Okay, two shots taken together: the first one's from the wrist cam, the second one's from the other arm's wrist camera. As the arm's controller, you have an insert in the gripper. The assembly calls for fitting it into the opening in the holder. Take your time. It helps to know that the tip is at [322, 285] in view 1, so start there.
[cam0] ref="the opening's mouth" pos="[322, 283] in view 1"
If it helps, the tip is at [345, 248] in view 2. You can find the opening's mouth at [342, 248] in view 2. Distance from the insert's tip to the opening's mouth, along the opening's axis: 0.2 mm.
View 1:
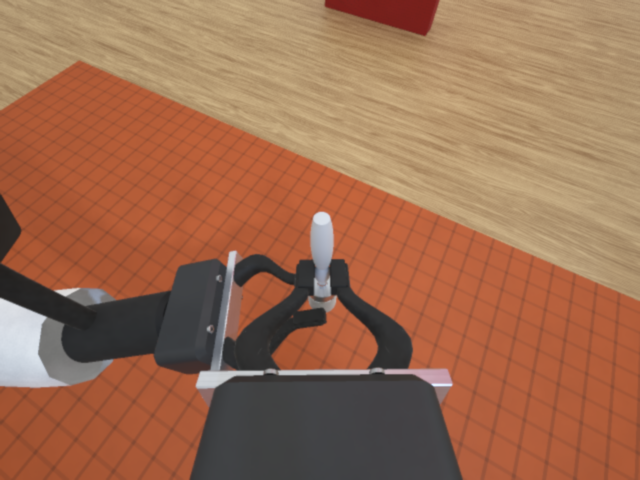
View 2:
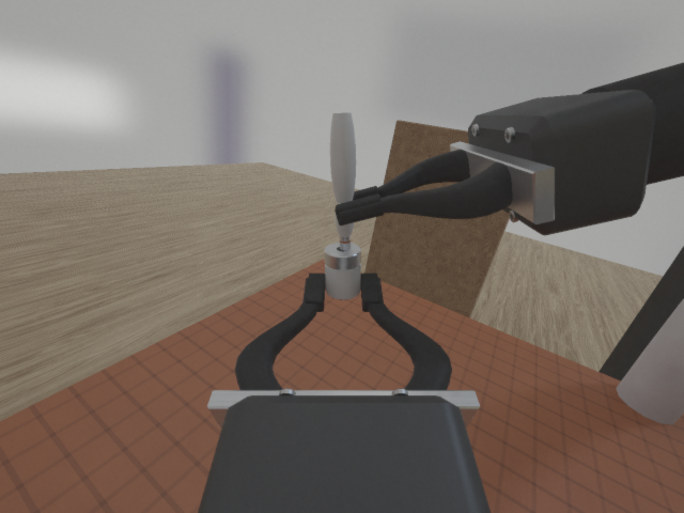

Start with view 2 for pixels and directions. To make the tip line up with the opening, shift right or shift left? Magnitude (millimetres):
left, 1 mm
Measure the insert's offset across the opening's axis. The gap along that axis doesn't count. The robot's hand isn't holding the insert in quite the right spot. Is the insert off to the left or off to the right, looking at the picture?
It's off to the right.
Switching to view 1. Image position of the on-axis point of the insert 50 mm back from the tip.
[321, 231]
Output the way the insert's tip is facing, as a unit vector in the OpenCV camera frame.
[0.01, 0.61, 0.79]
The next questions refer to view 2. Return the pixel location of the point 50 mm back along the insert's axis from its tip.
[342, 136]
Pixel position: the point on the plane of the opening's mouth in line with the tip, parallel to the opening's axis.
[345, 248]
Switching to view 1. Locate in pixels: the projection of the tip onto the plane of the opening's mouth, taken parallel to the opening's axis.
[322, 285]
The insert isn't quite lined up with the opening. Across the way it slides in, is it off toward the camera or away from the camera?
toward
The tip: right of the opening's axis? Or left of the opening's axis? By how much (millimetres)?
0 mm
